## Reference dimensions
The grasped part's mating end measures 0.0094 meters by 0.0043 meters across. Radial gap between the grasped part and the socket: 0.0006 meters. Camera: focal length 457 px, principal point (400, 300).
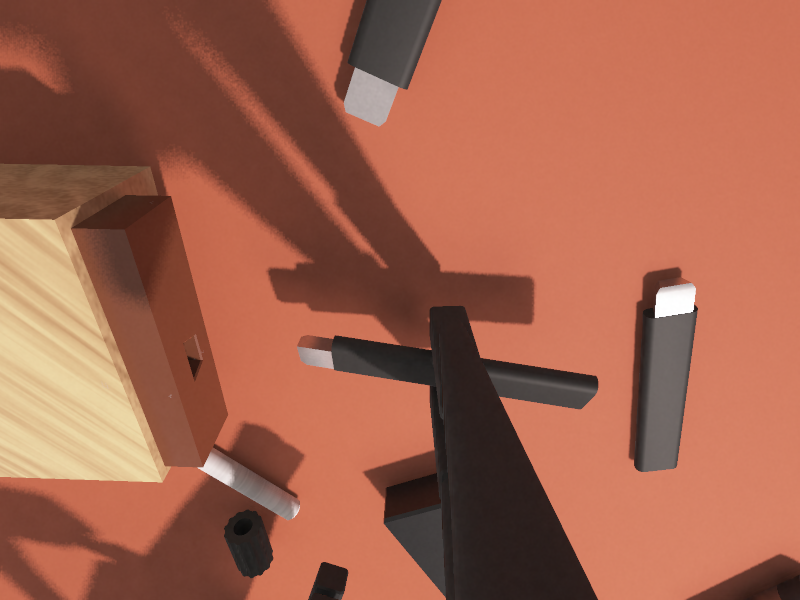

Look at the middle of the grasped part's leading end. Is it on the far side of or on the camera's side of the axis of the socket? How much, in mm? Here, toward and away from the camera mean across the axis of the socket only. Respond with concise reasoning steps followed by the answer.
Tip at (300, 347), socket at (194, 355)
Gap along the axis ≈ 24.9 mm
Pushed straight in, it lands at (203, 345)
Its miss has a component of 7.9 px away from the camera
Scale that way ≈ 1.83 px/mm
Offset = 7.9 / 1.83 = 4.3 mm
So: 4.3 mm to the far side
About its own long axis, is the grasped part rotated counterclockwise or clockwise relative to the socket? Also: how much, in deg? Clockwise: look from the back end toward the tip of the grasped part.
23° counterclockwise
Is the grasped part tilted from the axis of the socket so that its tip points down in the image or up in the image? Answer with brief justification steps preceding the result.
Tip at (300, 347)
50 mm back along its center line: (498, 379)
If it were straight, that would be at (499, 353)
The difference has a component of 25.7 px down in the image
At about 4.06 px/mm, that's 25.7 / 4.06 = 6.3 mm
Its back end leans asin(6.3 / 50) = 7° that way, so its tip points up in the image
So: Up
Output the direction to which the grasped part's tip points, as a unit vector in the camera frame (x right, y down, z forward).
[-0.99, -0.15, 0.05]
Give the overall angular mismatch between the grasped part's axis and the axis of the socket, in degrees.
7
